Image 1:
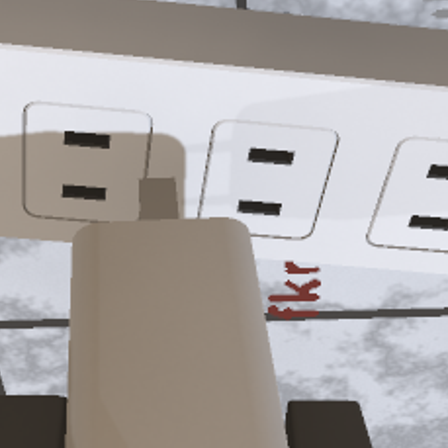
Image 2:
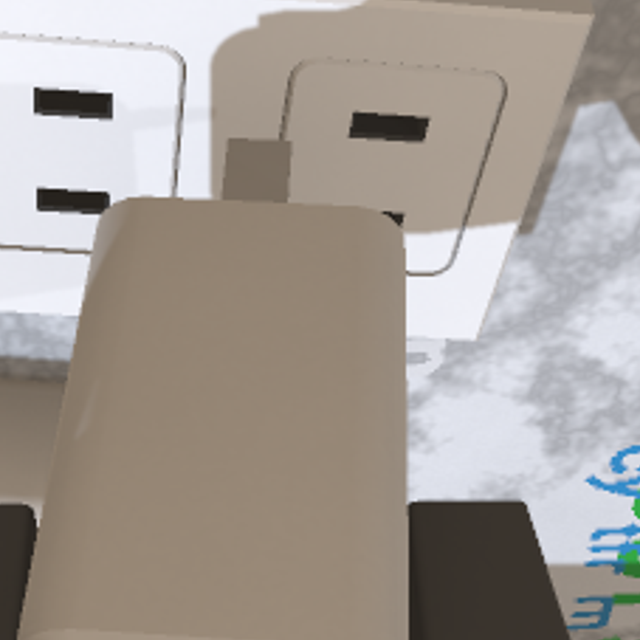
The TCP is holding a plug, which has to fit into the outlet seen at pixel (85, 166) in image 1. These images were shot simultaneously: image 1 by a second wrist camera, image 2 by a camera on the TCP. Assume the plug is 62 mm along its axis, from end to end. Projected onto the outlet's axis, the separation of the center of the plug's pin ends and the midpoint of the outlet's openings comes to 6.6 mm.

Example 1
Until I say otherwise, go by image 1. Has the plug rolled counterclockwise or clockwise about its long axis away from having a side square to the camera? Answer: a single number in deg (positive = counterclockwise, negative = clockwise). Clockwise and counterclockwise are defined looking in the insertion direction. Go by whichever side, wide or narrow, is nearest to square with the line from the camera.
-3
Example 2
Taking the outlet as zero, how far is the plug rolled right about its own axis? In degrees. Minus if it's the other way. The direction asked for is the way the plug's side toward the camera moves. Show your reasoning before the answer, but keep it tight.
Across its leading end, its midline runs from (138, 207) to (174, 205)
Matched to the outlet, that would run from (139, 206) to (174, 207)
So it's rolled about 6° left
Final answer: -6
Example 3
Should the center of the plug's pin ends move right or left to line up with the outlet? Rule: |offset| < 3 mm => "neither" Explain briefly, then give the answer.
Leading end at (156, 206), outlet at (85, 166)
Gap along the axis ≈ 6.6 mm
Pushed straight in, it lands at (158, 181)
Its miss has a component of 73.5 px right
Scale that way ≈ 5.54 px/mm
Offset = 73.5 / 5.54 = 13.3 mm
Final answer: left
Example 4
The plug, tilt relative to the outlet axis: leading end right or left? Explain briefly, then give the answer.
Leading end at (156, 206)
30 mm back along its center line: (166, 343)
If it were straight, that would be at (150, 344)
The difference has a component of 16.0 px right
At about 6.61 px/mm, that's 16.0 / 6.61 = 2.4 mm
Its rear end leans asin(2.4 / 30) = 5° that way, so its leading end points left
Final answer: left
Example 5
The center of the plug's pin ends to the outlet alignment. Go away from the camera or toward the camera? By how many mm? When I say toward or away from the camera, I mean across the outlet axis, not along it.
toward, 2.0 mm
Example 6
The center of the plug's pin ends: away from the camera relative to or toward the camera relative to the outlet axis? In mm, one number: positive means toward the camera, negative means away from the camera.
-2.0
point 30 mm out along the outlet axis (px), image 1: (67, 295)
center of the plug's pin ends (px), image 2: (258, 193)
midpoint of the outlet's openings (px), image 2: (377, 176)
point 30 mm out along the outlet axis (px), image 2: (401, 383)
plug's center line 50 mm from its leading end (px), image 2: (222, 603)
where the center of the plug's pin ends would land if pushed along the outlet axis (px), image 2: (257, 152)
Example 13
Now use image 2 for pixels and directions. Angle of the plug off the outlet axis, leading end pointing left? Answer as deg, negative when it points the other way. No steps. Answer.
-5
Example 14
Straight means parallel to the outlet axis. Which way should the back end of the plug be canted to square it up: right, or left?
It should be canted right.
